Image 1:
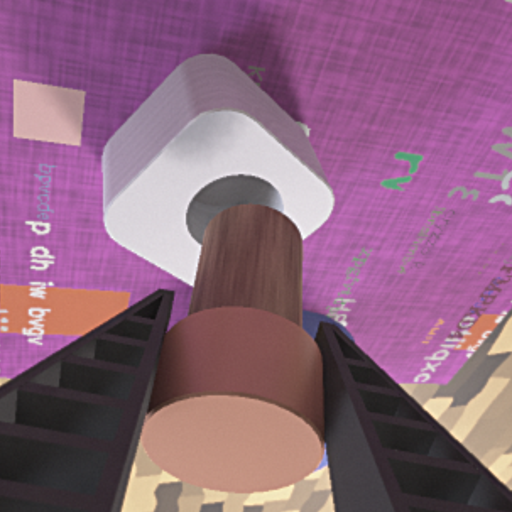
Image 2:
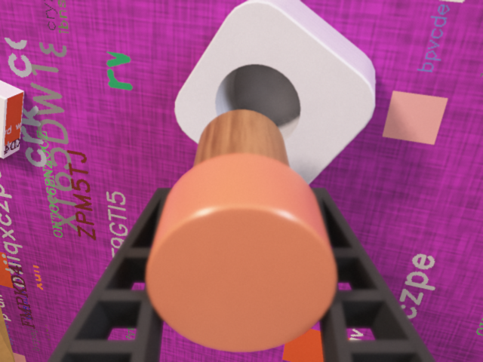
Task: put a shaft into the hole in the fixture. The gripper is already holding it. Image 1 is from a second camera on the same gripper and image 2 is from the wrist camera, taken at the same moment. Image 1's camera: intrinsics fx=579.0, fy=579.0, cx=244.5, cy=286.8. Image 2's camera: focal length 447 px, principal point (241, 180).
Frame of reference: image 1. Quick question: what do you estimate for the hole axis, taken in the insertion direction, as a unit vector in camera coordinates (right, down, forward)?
[-0.18, -0.71, 0.68]
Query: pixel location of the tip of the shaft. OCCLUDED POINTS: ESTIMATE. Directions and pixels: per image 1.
(253, 241)
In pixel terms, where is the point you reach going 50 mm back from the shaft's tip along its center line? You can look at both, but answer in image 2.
(241, 261)
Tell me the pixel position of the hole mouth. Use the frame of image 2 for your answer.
(256, 108)
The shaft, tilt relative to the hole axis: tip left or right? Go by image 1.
right
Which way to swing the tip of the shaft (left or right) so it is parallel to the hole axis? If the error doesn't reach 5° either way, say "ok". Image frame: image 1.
left
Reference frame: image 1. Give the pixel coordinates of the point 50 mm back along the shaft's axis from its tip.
(234, 415)
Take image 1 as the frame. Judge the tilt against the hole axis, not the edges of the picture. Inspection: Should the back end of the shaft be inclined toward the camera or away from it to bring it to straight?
The back end should be inclined 6° away from the camera.
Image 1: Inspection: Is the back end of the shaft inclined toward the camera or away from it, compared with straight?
The back end is inclined 6° toward the camera.
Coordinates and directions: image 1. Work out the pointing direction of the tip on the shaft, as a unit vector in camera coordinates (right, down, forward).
[0.08, -0.69, 0.72]
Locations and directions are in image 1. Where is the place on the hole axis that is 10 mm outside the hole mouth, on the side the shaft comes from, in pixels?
(241, 240)
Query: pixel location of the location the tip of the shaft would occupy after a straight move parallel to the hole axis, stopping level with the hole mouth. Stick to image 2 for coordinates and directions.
(255, 127)
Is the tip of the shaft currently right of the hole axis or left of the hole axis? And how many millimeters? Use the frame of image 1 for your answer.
right, 3 mm
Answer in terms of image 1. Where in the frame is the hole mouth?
(235, 215)
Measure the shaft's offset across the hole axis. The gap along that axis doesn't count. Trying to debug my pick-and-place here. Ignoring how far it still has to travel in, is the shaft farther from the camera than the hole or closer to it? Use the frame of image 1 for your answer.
Closer
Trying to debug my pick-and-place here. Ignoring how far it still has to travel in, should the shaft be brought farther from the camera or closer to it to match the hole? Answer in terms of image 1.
Farther
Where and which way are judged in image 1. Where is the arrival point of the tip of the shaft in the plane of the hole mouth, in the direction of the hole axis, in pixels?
(240, 197)
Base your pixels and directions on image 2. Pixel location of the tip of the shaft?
(241, 149)
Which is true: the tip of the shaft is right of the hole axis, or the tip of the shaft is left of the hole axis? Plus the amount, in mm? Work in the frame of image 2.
0 mm
